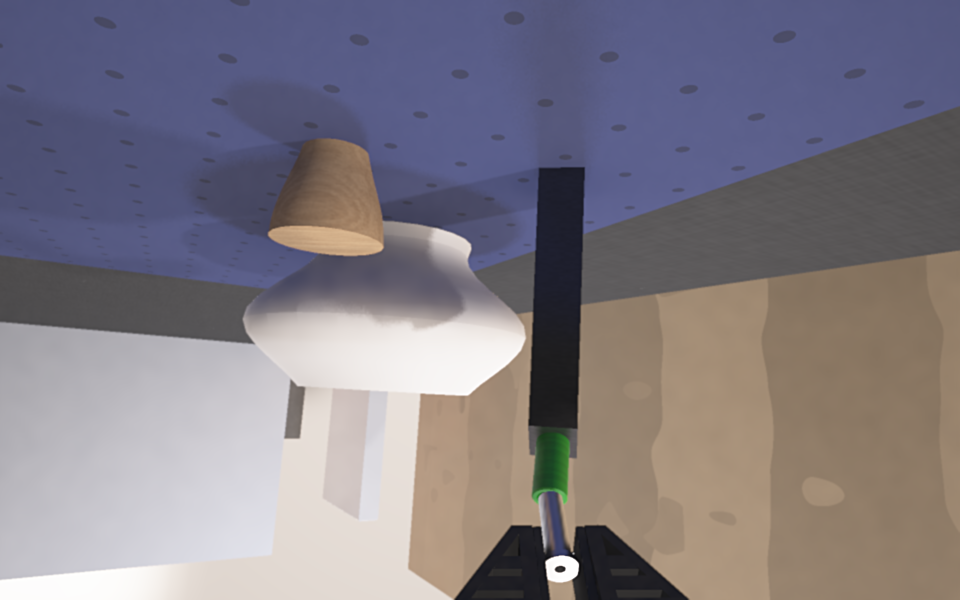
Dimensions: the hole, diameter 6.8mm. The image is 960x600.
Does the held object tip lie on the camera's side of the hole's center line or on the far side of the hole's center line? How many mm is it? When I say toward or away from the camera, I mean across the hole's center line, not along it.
camera's side, 4 mm
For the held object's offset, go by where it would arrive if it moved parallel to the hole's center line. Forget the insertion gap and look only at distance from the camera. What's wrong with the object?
Too close to the camera.
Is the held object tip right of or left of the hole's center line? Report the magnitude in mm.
0 mm
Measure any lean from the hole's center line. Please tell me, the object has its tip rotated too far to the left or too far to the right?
Too far to the left.
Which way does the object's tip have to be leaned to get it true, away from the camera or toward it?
Toward
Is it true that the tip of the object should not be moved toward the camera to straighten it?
No
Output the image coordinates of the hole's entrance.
[549, 498]
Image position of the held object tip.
[550, 499]
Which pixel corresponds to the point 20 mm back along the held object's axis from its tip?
[560, 566]
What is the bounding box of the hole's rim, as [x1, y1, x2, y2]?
[536, 491, 561, 505]
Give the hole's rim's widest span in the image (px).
26 px
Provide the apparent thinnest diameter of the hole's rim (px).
14 px
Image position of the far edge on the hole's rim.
[548, 505]
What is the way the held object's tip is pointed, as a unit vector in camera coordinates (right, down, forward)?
[0.00, -0.46, 0.89]
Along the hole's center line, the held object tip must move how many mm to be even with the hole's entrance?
3 mm
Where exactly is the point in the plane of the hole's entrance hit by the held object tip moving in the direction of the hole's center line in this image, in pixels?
[550, 491]
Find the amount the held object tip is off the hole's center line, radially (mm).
4 mm
